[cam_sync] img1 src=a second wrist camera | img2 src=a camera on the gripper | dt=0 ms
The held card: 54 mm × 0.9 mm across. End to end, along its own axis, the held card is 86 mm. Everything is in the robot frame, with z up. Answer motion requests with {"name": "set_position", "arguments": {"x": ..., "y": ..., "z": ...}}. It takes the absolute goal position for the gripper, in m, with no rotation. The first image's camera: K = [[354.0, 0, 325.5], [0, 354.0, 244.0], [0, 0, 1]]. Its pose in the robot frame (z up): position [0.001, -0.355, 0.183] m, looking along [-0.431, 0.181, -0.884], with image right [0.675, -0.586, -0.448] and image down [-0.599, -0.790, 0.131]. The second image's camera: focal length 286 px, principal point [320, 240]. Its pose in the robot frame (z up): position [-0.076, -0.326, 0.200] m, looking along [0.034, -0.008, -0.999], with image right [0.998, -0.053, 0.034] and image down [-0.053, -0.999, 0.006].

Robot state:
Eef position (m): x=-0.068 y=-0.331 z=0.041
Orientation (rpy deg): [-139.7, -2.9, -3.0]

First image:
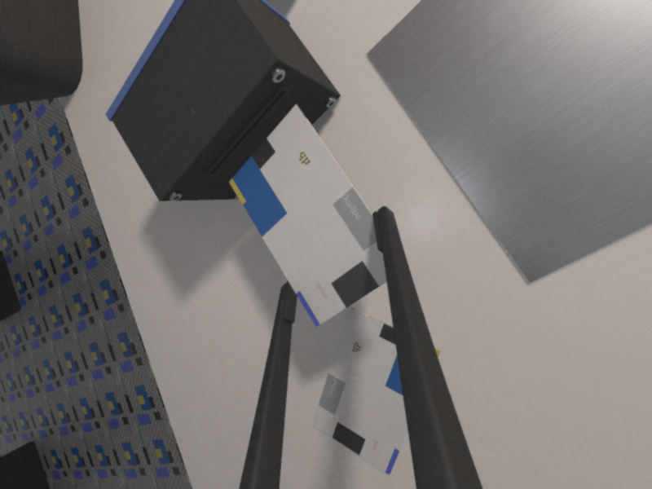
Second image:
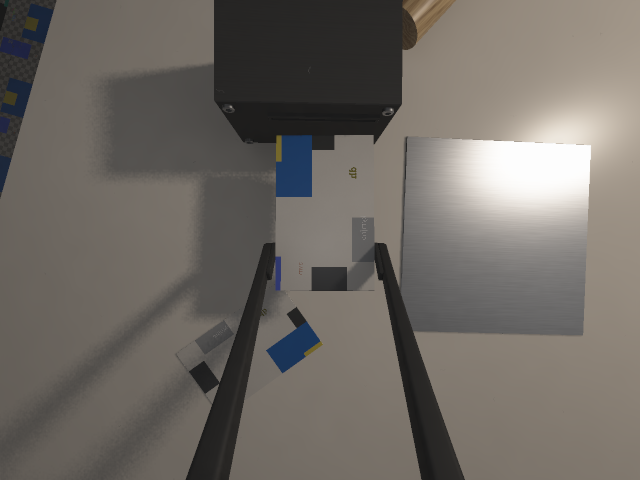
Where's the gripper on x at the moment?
-0.068 m
